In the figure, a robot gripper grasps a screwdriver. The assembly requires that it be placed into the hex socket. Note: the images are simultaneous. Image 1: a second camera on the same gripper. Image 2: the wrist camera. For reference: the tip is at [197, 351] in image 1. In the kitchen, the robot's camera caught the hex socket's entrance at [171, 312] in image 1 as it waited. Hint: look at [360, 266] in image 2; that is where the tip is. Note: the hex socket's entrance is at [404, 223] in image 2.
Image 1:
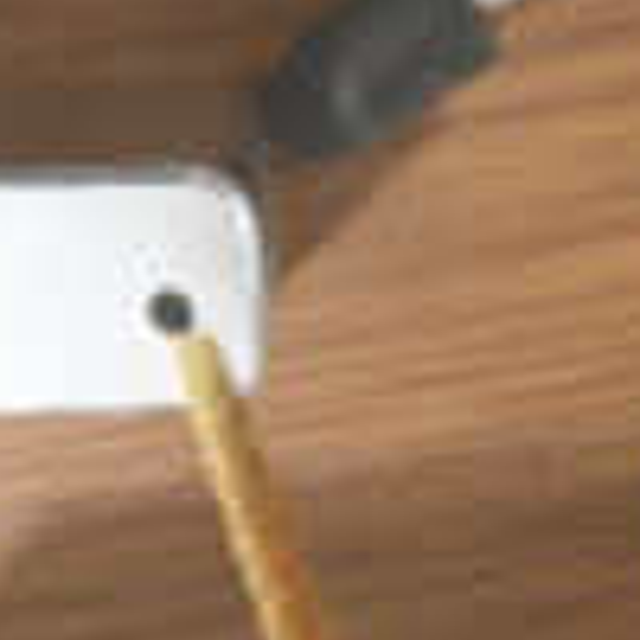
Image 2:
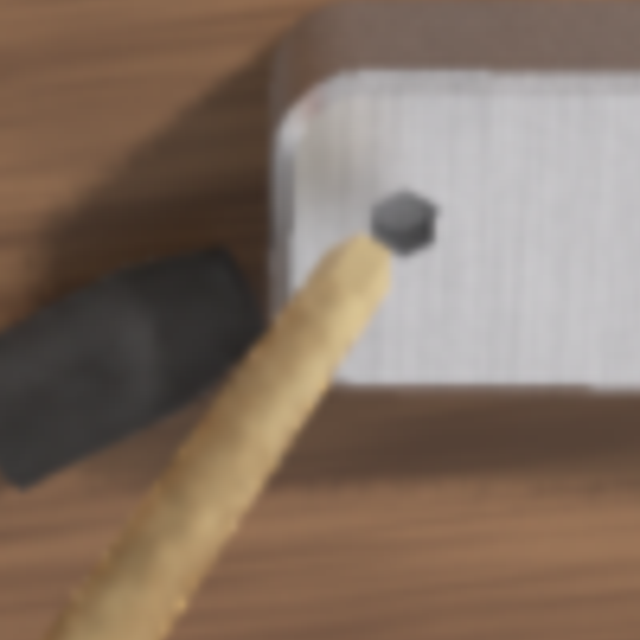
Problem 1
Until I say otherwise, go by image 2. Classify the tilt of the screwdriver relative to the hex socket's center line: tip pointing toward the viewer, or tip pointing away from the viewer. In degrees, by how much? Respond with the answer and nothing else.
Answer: Away, 3°

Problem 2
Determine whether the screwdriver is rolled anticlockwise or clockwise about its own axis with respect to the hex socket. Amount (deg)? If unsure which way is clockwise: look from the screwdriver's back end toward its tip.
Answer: 0°

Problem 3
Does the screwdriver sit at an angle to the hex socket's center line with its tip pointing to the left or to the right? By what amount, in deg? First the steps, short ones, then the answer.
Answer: Tip at [360, 266]
50 mm back along its center line: [155, 564]
If it were straight, that would be at [402, 580]
The difference has a component of 242.0 px to the left
At about 20.61 px/mm, that's 242.0 / 20.61 = 11.7 mm
Its back end leans asin(11.7 / 50) = 14° that way, so its tip points to the right
Answer: Right, 14°
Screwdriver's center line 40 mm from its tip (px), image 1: [281, 584]
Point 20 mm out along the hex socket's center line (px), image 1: [149, 418]
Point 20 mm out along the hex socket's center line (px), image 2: [422, 322]
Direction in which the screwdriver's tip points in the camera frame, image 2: [0.25, -0.45, 0.86]
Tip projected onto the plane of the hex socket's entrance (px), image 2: [354, 227]
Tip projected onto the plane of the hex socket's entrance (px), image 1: [205, 309]
